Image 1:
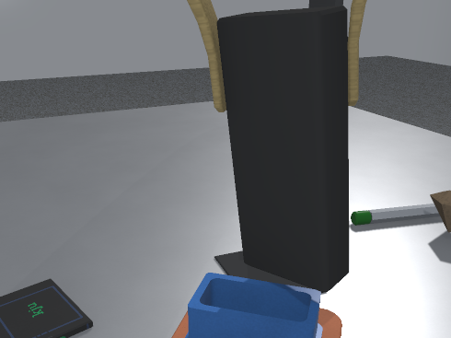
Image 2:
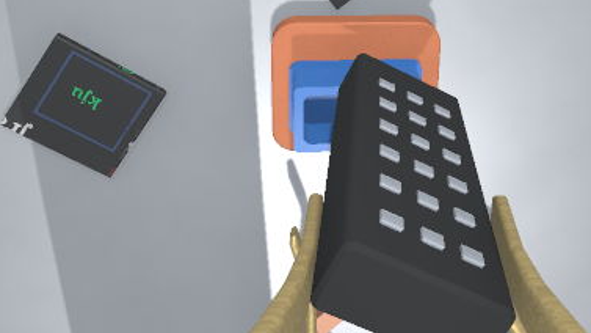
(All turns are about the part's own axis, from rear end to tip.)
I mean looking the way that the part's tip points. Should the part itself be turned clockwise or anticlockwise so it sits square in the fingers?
Anticlockwise
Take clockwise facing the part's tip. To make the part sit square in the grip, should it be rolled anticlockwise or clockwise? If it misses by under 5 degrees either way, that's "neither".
Clockwise
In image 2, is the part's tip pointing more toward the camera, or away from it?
Away
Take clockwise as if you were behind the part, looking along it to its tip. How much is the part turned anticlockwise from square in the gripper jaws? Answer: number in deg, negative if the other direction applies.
-26.7
